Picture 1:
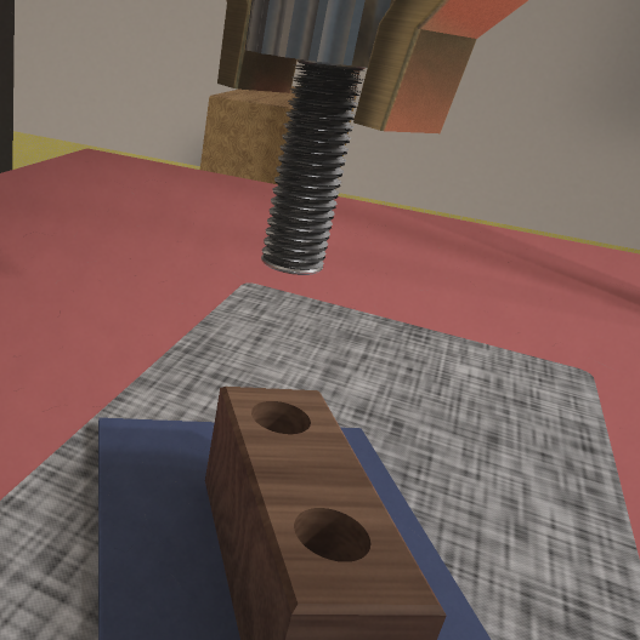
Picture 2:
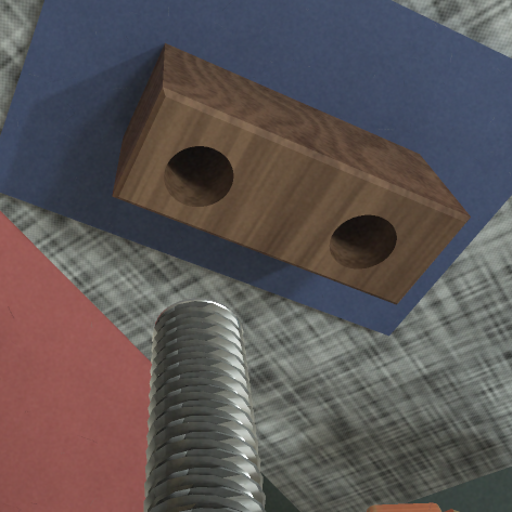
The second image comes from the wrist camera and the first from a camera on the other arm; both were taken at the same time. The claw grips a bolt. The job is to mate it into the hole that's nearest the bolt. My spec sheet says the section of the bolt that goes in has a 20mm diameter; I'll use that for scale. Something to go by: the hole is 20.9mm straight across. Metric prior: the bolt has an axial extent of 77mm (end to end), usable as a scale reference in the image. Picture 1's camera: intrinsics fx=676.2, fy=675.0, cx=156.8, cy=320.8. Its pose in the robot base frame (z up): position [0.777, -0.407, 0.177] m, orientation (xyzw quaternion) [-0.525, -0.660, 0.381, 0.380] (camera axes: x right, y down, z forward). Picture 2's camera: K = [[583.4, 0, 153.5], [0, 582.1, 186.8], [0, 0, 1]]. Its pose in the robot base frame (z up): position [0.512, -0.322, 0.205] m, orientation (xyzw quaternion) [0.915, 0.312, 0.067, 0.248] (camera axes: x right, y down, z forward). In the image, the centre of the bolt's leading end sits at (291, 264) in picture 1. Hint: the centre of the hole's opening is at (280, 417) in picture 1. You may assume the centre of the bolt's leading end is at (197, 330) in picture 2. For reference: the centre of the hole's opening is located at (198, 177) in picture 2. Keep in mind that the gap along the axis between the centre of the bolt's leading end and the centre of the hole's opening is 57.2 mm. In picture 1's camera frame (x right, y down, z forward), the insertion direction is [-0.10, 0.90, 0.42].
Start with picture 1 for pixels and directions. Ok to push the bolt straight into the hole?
Not yet. Shift the bolt 0.67 cm right and 0.35 cm farther from the camera. Then slide it straight in.

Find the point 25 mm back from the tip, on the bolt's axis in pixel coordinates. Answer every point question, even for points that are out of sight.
(306, 185)

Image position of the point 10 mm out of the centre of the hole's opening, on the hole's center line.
(286, 392)

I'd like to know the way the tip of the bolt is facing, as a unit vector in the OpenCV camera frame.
[-0.10, 0.90, 0.42]

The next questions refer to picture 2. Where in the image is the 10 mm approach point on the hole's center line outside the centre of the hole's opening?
(199, 194)

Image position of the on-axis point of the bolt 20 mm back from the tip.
(200, 404)

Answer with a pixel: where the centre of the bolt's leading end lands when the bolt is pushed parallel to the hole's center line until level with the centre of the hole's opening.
(191, 198)

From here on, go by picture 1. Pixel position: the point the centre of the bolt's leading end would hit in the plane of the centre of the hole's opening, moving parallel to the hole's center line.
(260, 417)

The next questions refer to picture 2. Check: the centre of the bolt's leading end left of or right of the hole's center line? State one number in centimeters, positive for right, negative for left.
-0.26

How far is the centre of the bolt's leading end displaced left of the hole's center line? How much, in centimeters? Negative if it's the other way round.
+0.26
